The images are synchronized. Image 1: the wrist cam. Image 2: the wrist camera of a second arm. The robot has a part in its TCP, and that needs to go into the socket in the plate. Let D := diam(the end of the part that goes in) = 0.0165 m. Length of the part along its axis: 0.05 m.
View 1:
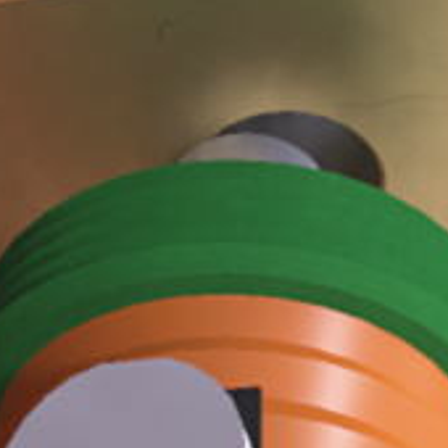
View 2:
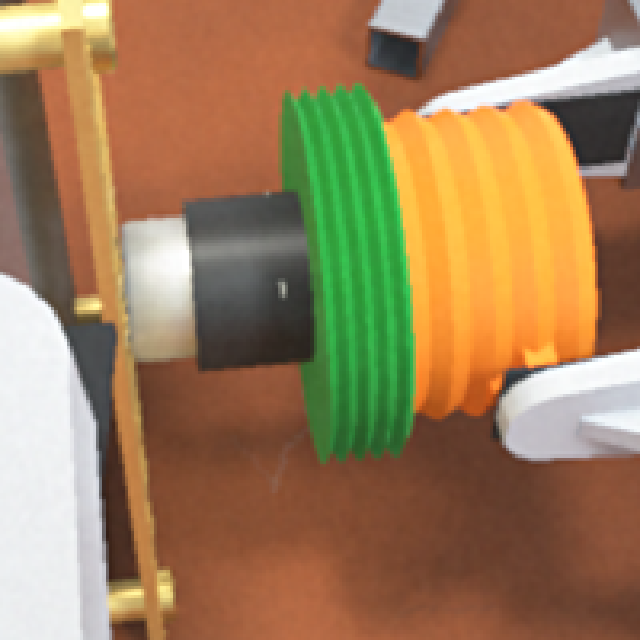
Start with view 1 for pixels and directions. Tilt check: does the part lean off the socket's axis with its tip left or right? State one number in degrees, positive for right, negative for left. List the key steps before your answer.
Tip at (247, 194)
20 mm back along its center line: (240, 355)
If it were straight, that would be at (240, 360)
The difference has a component of 0.4 px left
At about 11.9 px/mm, that's 0.4 / 11.9 = 0.0 mm
Its rear end leans asin(0.0 / 20) = 0° that way
So: 0
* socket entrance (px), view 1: (286, 187)
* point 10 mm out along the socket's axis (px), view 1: (287, 263)
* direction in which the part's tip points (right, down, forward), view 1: [0.04, -0.56, 0.83]
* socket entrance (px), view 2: (121, 271)
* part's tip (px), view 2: (127, 292)
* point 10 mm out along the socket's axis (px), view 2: (207, 260)
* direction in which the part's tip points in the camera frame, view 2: [-1.00, 0.09, -0.02]
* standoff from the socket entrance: 0.4 mm
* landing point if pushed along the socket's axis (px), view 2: (123, 292)
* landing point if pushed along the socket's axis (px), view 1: (247, 191)
